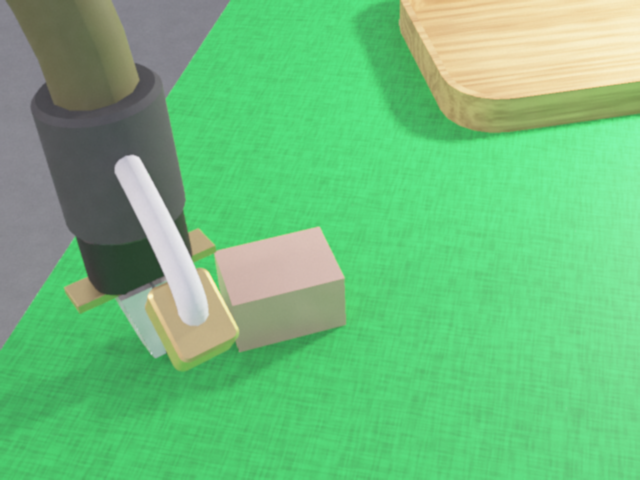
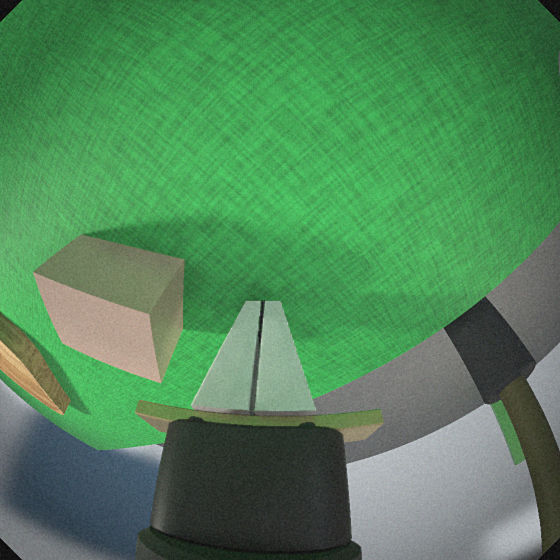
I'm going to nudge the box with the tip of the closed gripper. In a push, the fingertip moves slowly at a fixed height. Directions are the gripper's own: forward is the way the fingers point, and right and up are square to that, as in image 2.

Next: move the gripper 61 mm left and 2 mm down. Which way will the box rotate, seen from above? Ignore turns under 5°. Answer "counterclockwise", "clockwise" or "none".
clockwise

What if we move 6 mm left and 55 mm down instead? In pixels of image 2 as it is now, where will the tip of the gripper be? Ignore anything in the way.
(260, 368)

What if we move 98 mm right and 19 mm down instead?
(422, 329)
